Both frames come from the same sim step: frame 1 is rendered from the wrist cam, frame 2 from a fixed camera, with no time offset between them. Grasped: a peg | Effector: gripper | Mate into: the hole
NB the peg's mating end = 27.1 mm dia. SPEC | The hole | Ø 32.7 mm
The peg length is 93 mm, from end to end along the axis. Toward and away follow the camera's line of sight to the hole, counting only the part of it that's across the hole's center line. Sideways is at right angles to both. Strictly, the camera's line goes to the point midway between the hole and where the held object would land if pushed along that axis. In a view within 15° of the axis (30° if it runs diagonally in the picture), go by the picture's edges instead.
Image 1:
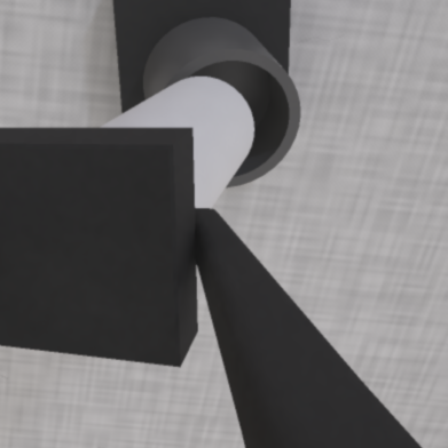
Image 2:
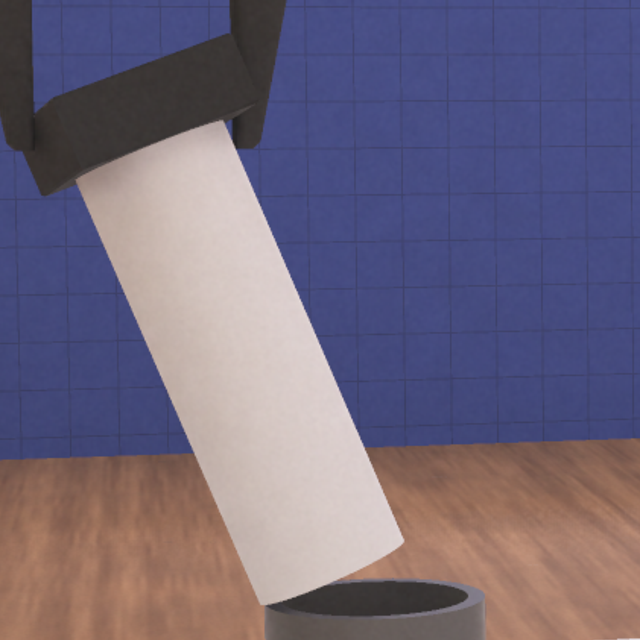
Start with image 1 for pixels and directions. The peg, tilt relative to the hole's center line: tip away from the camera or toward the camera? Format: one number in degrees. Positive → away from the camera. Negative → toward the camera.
17

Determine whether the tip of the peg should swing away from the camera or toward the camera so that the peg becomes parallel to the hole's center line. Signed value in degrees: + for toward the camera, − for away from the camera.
17

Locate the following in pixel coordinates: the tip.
(200, 129)

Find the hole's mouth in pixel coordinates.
(227, 121)

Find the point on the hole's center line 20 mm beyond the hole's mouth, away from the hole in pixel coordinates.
(241, 149)

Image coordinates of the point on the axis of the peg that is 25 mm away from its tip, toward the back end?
(177, 151)

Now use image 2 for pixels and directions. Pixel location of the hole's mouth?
(375, 598)

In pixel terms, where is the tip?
(332, 571)

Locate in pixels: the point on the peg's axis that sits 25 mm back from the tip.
(275, 441)

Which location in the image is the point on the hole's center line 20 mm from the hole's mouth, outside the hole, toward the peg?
(373, 485)

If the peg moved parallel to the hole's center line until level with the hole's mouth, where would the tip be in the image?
(332, 601)

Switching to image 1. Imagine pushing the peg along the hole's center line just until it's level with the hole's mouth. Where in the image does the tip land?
(197, 122)

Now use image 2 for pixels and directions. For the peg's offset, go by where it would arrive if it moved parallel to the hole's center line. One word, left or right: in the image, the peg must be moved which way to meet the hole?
right

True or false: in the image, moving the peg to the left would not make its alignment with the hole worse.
False

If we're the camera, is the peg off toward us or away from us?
toward us

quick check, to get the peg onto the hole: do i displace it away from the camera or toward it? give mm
away from the camera, 2.1 mm
